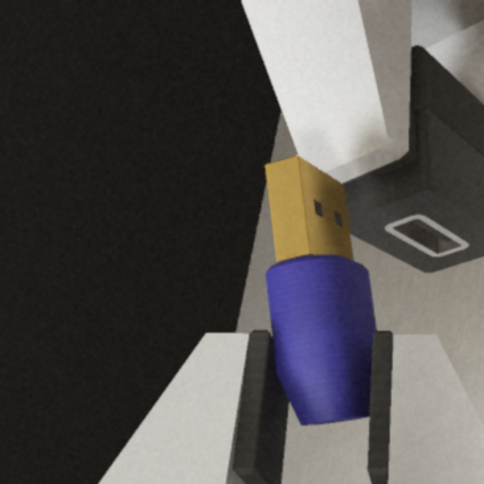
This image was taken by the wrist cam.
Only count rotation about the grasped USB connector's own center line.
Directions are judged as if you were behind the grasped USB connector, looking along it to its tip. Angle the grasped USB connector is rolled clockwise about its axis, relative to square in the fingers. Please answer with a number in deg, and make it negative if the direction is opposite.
-19.0
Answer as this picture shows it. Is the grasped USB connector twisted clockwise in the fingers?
No
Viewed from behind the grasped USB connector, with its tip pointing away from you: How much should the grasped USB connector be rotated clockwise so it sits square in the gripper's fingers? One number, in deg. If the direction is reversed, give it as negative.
19.0
